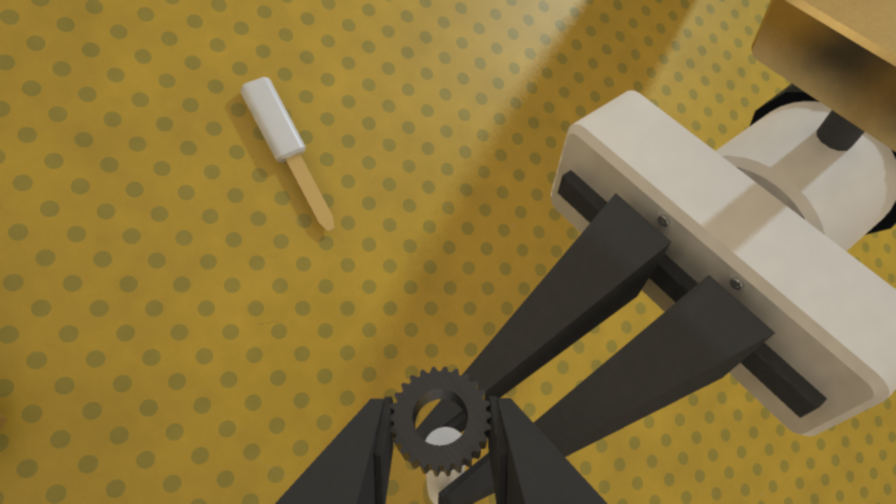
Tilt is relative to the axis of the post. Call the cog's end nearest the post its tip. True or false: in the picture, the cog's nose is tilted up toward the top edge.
True
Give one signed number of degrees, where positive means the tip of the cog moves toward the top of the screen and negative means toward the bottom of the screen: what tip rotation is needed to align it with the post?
-4
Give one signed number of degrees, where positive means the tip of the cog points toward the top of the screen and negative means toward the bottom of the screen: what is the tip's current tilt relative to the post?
4
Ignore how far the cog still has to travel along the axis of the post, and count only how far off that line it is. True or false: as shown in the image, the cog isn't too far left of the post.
False
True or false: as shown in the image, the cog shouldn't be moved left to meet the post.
True
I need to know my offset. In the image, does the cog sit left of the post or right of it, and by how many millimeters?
Left of it, 1.2 mm
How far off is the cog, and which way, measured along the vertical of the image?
3.5 mm toward the top
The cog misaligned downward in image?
No
